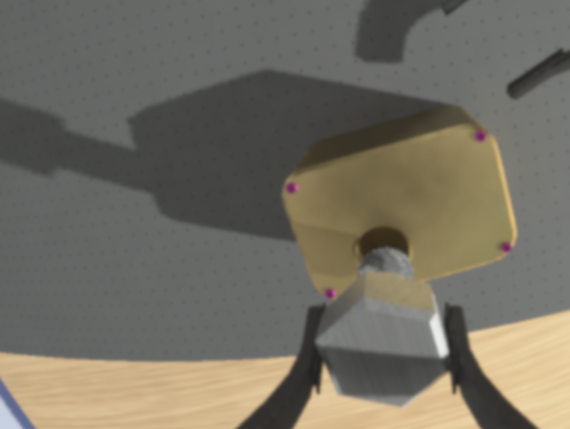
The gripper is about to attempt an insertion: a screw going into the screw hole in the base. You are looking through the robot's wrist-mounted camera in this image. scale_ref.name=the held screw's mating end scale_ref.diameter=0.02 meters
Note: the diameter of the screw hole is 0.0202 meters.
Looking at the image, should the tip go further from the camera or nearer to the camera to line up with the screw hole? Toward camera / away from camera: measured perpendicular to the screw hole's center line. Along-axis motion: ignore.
Nearer
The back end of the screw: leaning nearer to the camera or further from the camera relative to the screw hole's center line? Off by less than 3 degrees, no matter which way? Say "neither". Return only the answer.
Nearer
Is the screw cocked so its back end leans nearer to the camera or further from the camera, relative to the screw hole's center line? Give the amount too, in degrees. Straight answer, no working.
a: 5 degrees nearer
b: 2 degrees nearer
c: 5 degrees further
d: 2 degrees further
a
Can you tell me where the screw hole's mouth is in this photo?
[382, 252]
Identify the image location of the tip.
[385, 272]
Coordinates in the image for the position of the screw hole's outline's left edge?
[355, 252]
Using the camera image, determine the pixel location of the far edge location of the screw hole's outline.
[382, 276]
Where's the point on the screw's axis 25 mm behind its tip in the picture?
[385, 302]
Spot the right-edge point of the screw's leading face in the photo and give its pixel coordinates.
[410, 272]
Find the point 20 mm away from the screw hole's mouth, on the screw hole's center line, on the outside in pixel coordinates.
[382, 277]
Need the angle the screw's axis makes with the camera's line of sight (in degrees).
23 degrees
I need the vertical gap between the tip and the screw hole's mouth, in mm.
8.4 mm
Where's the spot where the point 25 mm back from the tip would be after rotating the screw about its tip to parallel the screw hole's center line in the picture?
[385, 308]
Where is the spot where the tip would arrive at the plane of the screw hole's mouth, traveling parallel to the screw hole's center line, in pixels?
[385, 261]
